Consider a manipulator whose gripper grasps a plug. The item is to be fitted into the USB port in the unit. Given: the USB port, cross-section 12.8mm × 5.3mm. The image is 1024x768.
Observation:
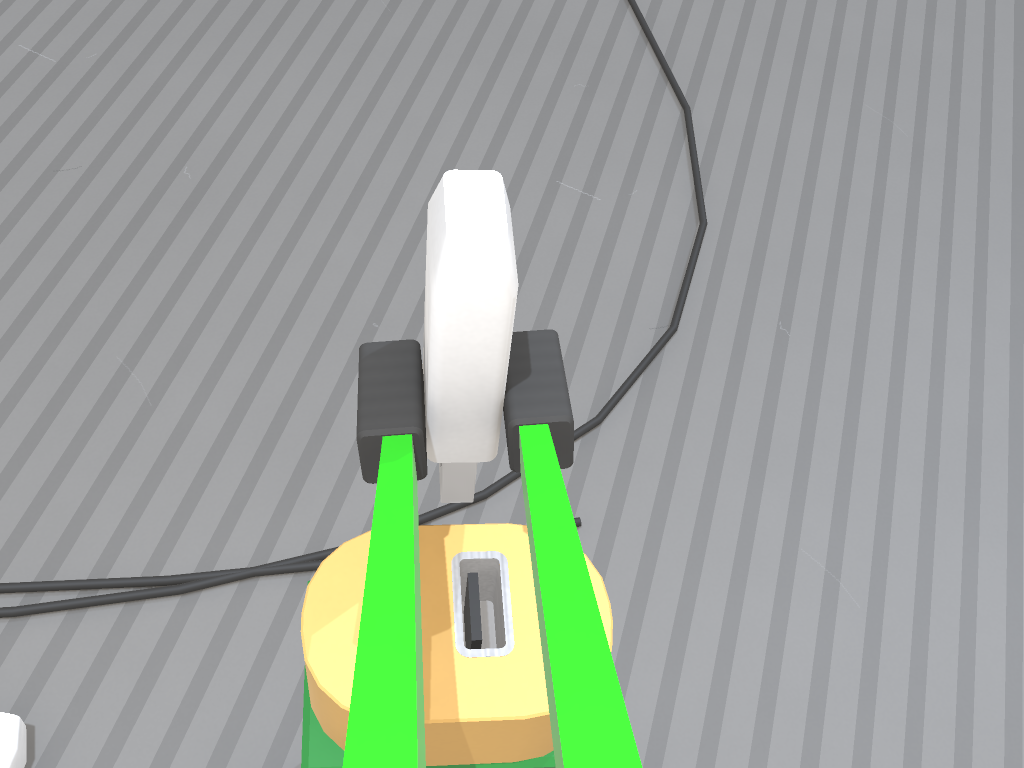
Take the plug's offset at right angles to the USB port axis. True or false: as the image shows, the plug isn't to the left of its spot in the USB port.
False

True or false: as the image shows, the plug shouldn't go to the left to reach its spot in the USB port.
True

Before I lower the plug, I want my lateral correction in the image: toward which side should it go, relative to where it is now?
The right.

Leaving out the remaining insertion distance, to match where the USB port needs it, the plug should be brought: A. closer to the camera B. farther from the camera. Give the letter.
A
